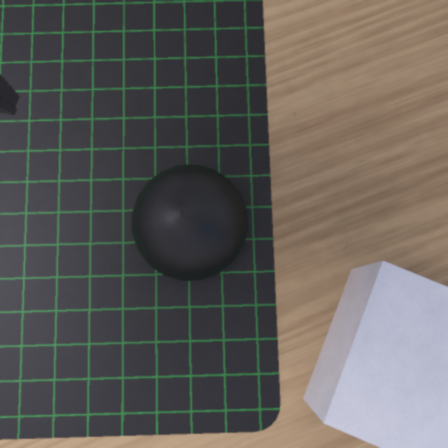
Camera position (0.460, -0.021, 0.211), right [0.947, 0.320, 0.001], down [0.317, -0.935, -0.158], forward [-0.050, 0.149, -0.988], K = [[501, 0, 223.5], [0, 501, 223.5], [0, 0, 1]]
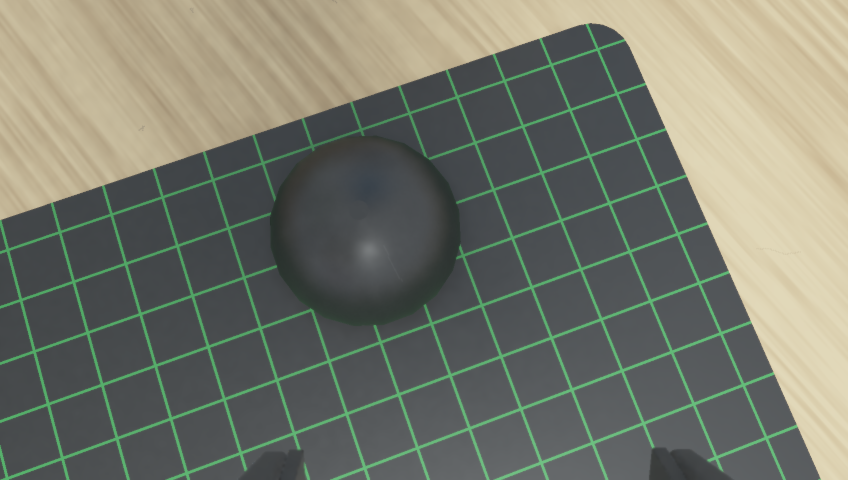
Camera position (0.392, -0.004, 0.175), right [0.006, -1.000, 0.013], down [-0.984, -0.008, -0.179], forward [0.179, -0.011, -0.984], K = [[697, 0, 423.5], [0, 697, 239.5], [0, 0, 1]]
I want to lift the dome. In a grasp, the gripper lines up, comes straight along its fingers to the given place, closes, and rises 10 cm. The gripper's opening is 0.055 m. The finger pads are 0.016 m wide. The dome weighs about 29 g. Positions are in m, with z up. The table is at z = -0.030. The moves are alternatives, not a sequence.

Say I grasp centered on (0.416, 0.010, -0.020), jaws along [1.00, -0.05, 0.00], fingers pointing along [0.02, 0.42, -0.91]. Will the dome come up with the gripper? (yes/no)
no

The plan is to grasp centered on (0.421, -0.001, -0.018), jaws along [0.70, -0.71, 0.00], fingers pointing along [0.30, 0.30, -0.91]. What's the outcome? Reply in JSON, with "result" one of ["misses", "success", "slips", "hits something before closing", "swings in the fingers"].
{"result": "slips"}
